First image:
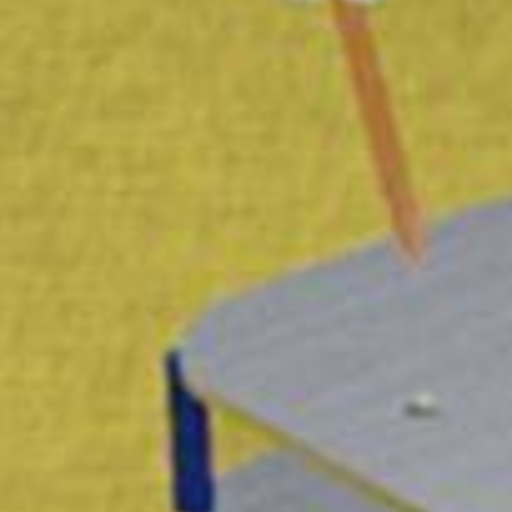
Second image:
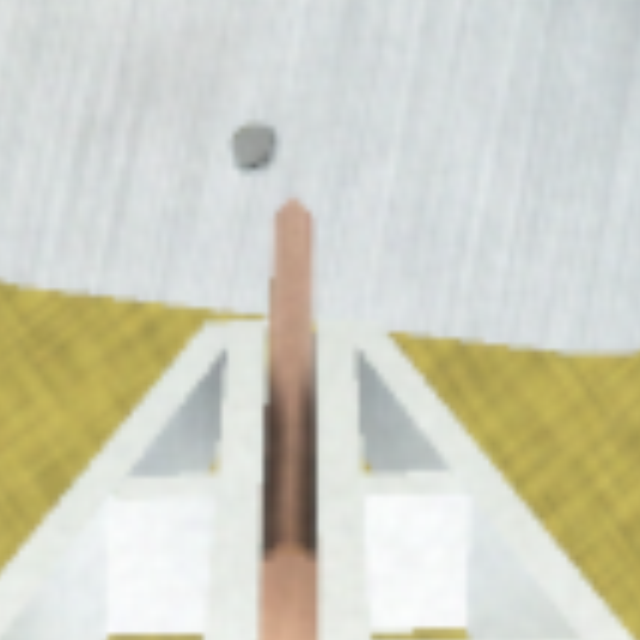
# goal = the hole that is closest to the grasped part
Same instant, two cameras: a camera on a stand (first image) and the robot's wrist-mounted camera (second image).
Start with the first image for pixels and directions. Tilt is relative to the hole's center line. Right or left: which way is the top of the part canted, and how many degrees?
Left, 12.1 degrees

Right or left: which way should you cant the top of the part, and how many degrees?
Right, 12.1 degrees

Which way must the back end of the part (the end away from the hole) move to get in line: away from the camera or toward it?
Toward it

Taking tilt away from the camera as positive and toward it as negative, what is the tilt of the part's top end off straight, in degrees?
+3.8°
